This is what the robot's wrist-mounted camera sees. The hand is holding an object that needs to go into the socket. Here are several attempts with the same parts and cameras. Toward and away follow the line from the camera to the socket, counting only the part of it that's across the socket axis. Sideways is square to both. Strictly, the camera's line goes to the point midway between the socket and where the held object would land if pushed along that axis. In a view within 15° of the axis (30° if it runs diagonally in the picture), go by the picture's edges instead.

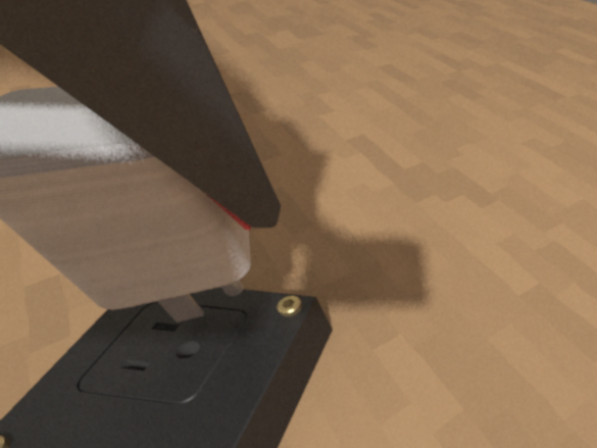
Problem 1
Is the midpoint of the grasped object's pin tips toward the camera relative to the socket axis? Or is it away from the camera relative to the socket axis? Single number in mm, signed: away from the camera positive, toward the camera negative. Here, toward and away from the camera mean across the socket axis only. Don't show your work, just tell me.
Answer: 0.8
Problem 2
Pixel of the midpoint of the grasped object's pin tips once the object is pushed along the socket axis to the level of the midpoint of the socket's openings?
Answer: (223, 309)

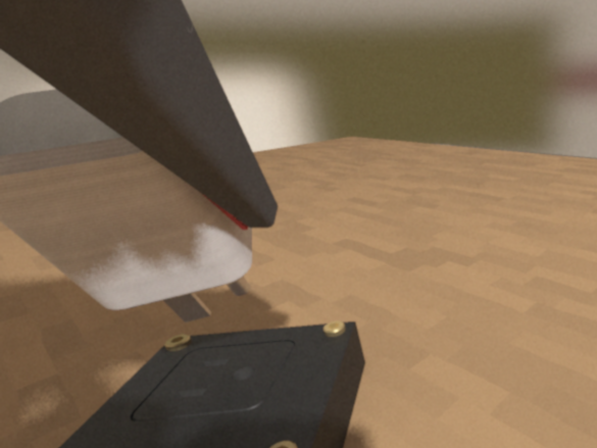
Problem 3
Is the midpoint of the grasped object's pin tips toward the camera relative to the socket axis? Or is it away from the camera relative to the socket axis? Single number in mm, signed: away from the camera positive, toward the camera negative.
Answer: 10.0
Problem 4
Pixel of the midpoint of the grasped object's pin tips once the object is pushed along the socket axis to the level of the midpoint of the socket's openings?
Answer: (243, 348)

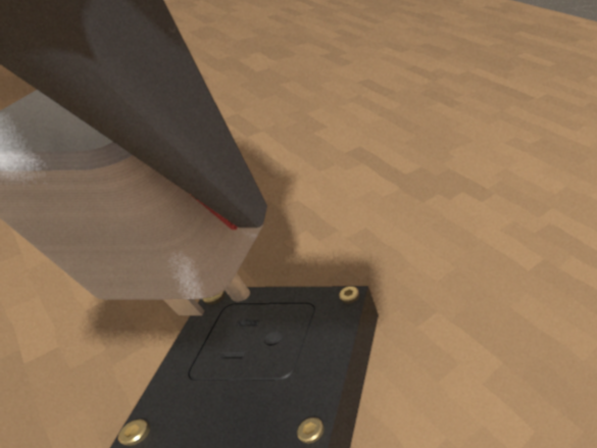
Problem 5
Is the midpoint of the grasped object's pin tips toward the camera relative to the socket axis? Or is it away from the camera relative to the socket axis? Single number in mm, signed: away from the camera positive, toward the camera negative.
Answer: 0.0
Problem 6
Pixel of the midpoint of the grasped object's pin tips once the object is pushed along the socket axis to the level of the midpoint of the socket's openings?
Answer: (255, 338)
